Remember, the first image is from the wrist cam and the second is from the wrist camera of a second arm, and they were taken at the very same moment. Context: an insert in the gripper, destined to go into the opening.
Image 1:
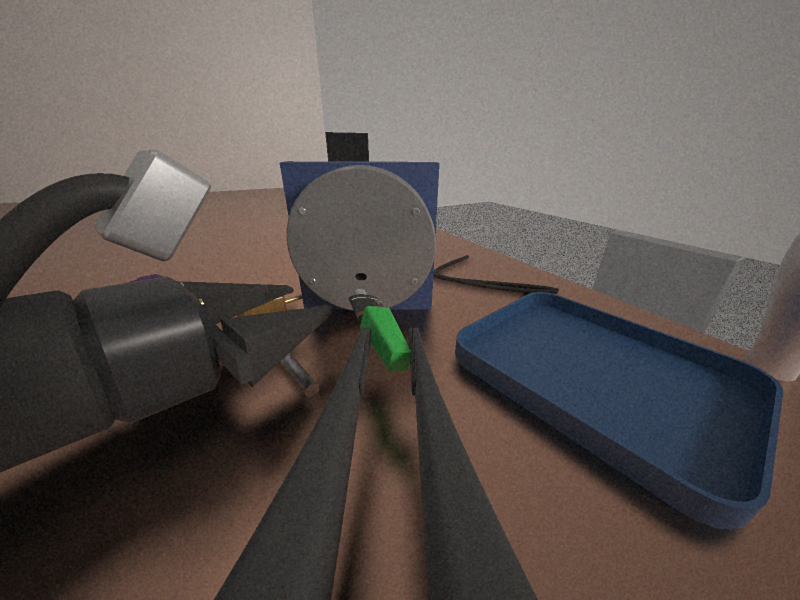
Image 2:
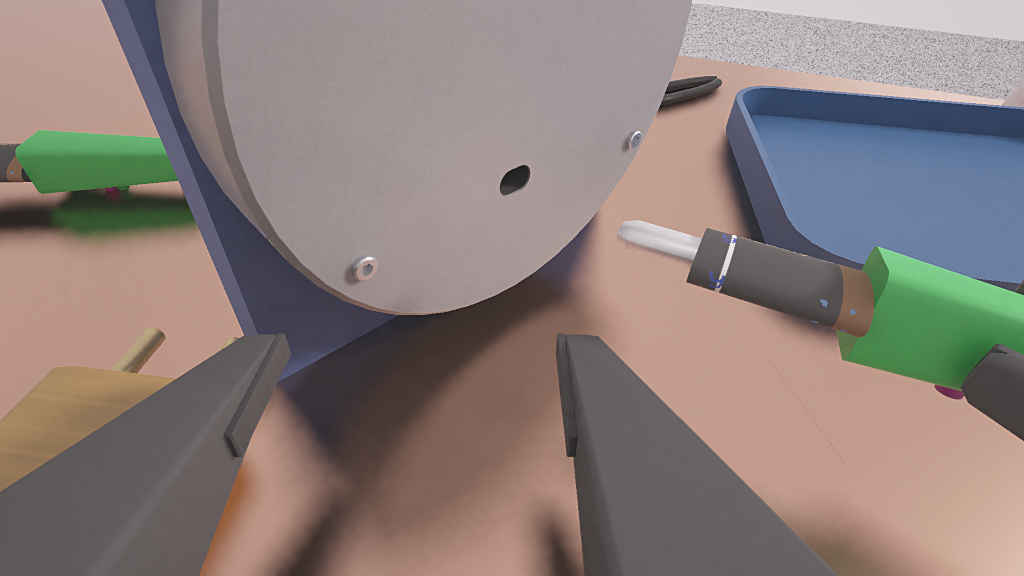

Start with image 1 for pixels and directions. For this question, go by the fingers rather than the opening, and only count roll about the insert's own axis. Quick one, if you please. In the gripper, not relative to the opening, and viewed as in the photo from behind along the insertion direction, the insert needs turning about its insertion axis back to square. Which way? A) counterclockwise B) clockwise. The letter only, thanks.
A
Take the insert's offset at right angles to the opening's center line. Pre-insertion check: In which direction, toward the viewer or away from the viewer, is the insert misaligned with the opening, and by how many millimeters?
Toward the viewer, 1 mm
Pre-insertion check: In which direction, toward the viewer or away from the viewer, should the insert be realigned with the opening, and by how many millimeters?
Away from the viewer, 1 mm
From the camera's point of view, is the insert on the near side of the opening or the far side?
The near side.
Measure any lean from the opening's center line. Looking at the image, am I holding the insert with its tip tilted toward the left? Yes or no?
Yes
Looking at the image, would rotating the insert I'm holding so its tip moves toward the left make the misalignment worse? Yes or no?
Yes
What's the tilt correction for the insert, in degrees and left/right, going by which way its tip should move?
19° right
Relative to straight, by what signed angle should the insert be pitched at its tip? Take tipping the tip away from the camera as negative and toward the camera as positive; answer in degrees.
+6°
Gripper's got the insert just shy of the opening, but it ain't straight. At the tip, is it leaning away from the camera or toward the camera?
Away
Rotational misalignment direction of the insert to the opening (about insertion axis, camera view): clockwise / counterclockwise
clockwise
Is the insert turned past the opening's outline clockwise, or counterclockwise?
clockwise
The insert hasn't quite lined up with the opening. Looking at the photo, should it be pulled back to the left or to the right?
It should be pulled back to the left.
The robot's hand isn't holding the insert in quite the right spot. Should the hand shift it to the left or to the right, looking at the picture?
It should shift it to the left.
